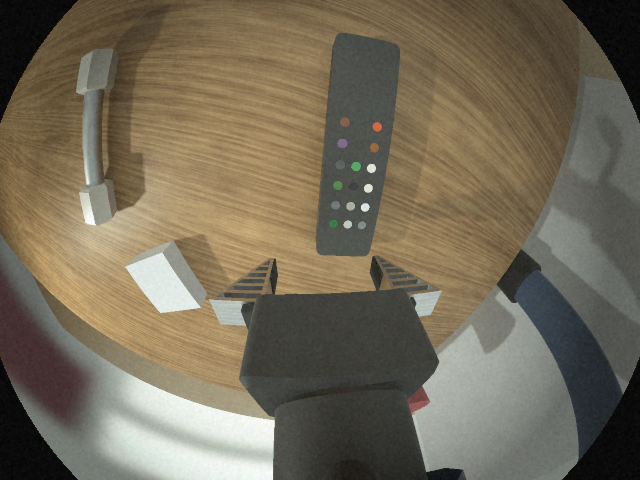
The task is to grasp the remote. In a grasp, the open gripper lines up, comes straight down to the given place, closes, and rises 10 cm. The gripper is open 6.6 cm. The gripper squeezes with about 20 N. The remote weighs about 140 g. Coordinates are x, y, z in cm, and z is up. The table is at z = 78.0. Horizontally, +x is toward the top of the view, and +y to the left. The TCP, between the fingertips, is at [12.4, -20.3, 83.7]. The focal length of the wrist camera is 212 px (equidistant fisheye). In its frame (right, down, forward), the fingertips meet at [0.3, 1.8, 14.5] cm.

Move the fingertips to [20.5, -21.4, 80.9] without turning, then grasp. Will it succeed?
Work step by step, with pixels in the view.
Open fingertips: [289, 140] and [385, 143]
Their height above the table: 2.9 cm
Way in: clear.
Between the pads: nothing. They close 1.0 cm short of it.
Answer: No
